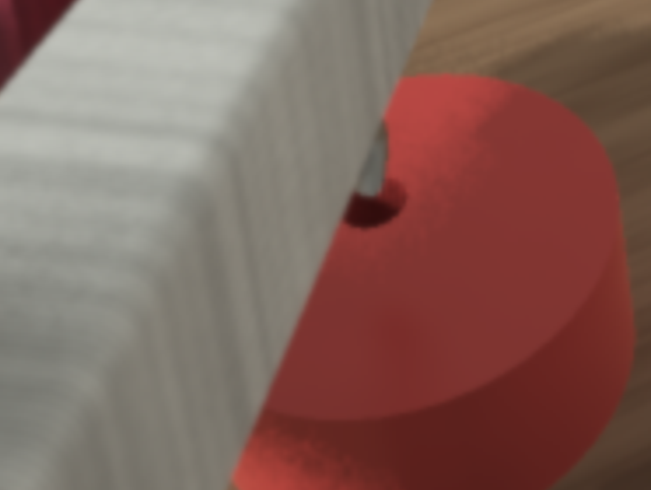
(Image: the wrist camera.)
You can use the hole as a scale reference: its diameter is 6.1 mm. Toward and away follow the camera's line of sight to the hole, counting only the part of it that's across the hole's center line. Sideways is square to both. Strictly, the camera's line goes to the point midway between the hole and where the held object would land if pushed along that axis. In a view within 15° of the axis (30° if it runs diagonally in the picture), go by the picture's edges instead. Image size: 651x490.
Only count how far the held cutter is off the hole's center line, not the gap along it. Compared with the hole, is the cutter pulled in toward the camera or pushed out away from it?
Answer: Pulled in
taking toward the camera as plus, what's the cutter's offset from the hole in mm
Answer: +6.4 mm
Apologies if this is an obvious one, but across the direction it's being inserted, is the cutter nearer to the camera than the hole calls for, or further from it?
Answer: nearer
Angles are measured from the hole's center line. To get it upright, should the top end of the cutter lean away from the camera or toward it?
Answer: toward
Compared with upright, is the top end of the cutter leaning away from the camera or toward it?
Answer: away
